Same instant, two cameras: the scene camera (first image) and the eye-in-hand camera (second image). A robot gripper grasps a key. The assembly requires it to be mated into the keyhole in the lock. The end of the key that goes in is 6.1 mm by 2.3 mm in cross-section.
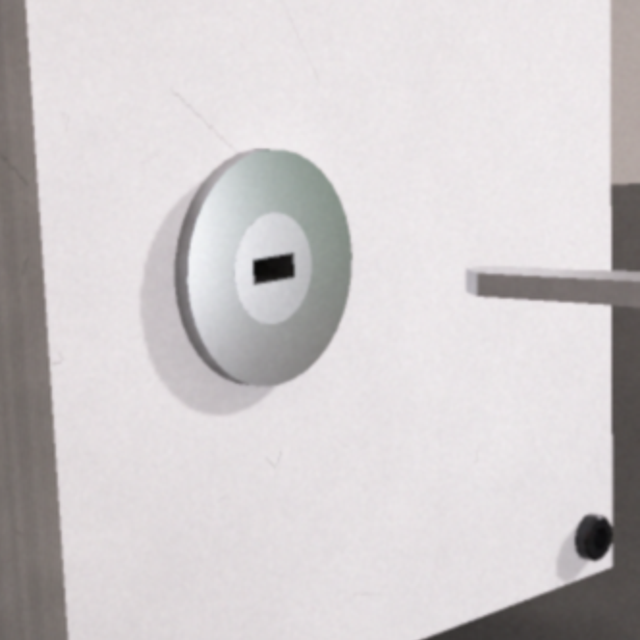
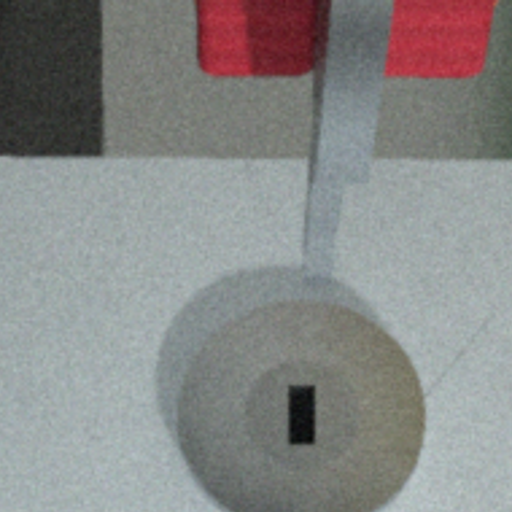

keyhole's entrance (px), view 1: (273, 268)
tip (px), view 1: (471, 279)
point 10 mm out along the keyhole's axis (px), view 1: (343, 272)
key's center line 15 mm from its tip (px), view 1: (603, 286)
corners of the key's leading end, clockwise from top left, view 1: (465, 268), (477, 266), (477, 289), (465, 292)
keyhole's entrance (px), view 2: (301, 414)
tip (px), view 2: (315, 277)
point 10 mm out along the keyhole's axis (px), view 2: (306, 369)
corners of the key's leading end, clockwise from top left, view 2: (302, 267), (329, 267), (329, 287), (302, 287)
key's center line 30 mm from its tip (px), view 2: (340, 34)
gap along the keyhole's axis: 27 mm
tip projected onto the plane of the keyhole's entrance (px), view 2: (302, 414)
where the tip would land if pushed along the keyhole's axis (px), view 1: (273, 267)
